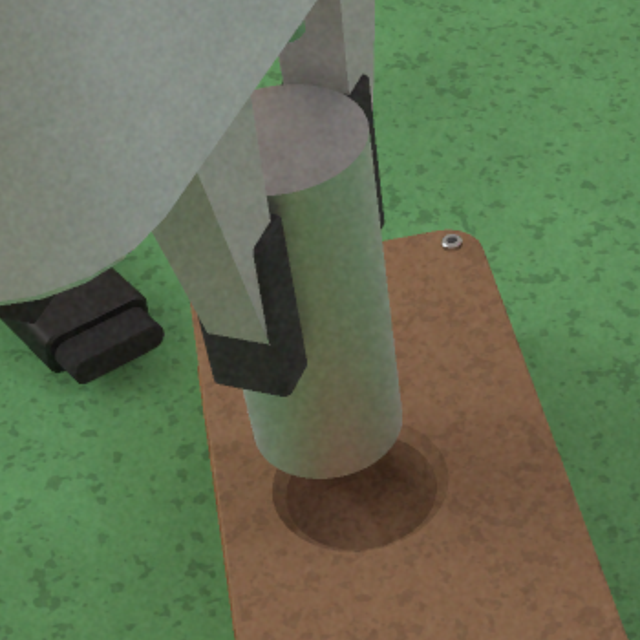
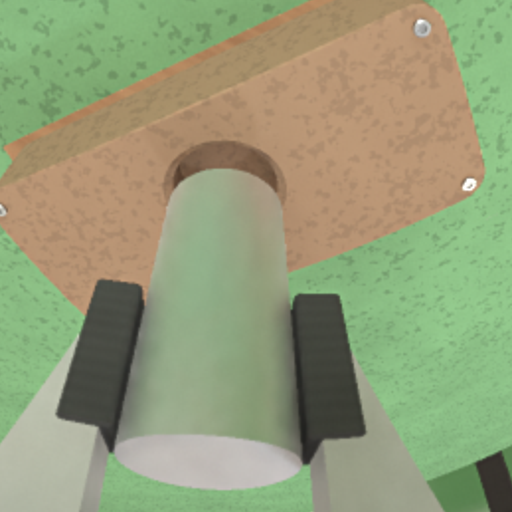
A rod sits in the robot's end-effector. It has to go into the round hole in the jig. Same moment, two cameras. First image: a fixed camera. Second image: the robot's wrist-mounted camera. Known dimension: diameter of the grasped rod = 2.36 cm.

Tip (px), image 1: (327, 422)
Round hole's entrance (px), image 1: (359, 482)
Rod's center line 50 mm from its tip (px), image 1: (280, 157)
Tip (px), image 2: (224, 214)
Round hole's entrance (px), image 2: (224, 192)
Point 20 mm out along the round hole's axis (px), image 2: (221, 253)
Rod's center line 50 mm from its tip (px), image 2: (208, 447)
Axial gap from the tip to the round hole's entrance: 12.8 mm
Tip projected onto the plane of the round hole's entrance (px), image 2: (226, 178)
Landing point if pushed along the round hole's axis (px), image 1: (337, 476)
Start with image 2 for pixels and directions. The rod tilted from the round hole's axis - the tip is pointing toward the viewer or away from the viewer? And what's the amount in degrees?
0°
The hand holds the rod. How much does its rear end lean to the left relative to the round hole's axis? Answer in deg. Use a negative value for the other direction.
1
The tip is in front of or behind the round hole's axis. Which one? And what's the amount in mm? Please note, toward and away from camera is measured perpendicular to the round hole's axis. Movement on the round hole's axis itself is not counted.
In front, 4.1 mm
